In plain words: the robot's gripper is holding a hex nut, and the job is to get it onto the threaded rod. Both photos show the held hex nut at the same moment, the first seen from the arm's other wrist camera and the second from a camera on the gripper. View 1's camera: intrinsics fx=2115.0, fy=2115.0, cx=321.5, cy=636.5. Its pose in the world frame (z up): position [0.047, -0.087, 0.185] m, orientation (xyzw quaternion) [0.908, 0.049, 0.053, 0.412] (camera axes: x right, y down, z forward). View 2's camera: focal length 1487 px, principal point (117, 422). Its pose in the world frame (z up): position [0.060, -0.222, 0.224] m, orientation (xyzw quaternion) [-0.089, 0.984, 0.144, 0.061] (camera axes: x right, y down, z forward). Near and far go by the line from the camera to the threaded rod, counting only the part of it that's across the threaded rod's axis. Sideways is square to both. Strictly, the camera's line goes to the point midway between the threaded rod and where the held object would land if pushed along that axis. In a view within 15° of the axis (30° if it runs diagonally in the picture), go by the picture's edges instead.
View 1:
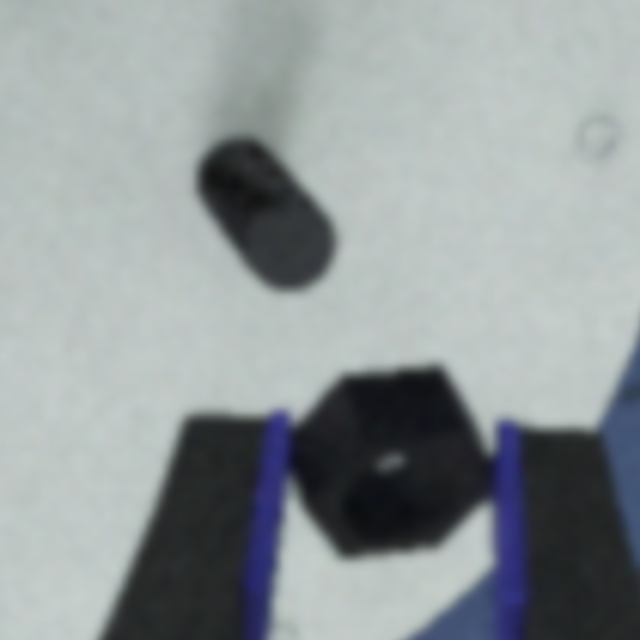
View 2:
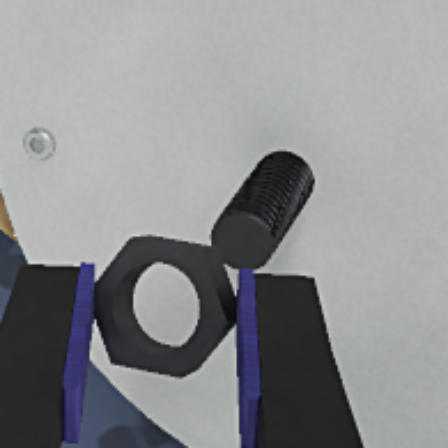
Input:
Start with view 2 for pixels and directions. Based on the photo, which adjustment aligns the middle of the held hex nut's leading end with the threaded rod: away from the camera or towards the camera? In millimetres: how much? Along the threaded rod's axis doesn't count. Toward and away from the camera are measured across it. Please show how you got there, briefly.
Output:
View 2: leading end at (174, 302), threaded rod at (241, 242)
View 1: leading end at (379, 427), threaded rod at (292, 248)
Let g be the gap along the axis, d the offset away from view 2's camera, and s the offset to the right in view 2
s ≈ -2.3 mm
In view 2 it looks 8.9 mm out along the axis: 0.53 g + 0.85 d + 0.01 s = 8.9
In view 1 it looks 13.7 mm out along the axis: 0.42 g - 0.39 d - 0.82 s = 13.7
Solving: g = 24.0 mm, d = -4.5 mm
Answer: 4.5 mm away
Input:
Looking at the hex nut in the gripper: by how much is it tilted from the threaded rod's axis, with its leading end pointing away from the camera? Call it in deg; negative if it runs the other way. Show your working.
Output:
Leading end at (174, 302)
10 mm back along its center line: (145, 311)
If it were straight, that would be at (140, 350)
The difference has a component of 30.0 px towards the camera
At about 8.23 px/mm, that's 30.0 / 8.23 = 3.6 mm
Its rear end leans asin(3.6 / 10) = 21° that way, so its leading end points away from the camera
Answer: 21
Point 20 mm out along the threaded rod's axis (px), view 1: (365, 340)
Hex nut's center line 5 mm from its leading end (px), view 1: (396, 479)
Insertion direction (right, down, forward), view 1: [-0.27, -0.48, 0.83]
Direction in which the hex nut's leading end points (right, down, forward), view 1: [-0.23, -0.79, 0.56]
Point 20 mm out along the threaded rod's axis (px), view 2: (184, 324)
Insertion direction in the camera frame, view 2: [0.36, -0.53, 0.76]
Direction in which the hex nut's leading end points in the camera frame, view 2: [0.31, -0.16, 0.94]
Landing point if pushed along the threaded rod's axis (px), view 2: (244, 204)
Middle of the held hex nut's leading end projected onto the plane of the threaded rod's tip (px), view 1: (291, 308)
